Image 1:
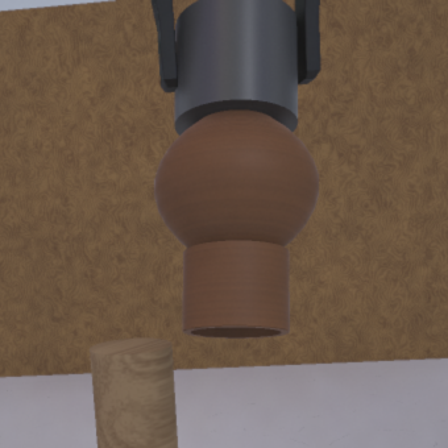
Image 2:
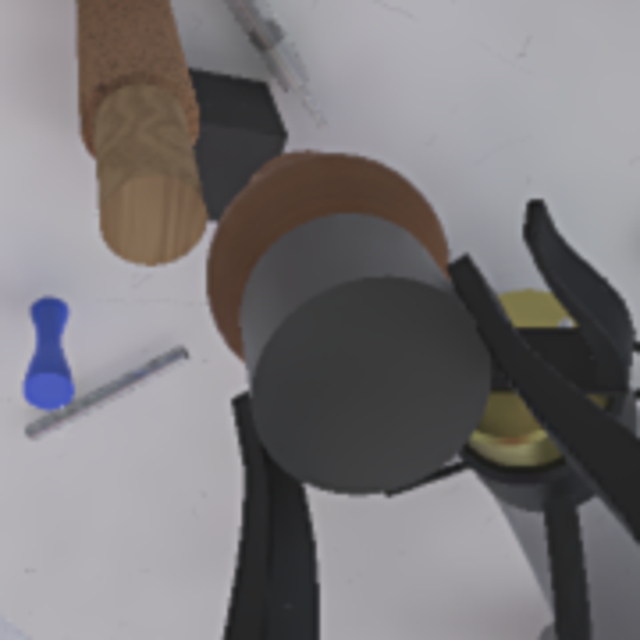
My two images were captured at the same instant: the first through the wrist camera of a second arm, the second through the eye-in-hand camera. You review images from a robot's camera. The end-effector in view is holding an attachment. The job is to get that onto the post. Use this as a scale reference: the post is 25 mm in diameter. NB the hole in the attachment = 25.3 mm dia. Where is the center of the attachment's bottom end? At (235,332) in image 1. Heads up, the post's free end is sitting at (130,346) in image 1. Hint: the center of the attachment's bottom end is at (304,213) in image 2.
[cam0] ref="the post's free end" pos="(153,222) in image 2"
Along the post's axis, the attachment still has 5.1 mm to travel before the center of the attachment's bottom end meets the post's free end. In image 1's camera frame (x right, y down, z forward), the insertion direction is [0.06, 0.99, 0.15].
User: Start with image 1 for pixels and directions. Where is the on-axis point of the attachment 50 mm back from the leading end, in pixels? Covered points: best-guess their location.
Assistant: (235,160)
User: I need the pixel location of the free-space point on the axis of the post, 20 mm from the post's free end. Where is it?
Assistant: (126,280)
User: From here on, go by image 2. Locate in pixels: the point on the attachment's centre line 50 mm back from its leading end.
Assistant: (334,291)
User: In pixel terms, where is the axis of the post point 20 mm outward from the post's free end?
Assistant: (160,273)
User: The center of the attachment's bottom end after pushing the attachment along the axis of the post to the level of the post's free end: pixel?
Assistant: (299,201)
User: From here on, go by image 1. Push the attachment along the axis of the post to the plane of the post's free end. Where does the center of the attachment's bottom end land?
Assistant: (236,350)
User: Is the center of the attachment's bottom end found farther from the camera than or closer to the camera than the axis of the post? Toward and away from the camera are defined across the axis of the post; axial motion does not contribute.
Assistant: Closer
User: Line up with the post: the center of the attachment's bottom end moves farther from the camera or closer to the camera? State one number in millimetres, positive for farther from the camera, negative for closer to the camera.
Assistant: 15
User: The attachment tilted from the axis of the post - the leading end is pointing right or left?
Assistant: Left
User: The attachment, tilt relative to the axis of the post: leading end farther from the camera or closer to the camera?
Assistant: Closer
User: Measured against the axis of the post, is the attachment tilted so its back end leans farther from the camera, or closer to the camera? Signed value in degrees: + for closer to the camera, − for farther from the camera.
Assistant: -17.0
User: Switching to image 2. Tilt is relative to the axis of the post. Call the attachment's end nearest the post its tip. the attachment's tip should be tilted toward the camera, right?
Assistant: yes
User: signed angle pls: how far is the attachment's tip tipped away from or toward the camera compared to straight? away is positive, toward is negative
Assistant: +17.4°
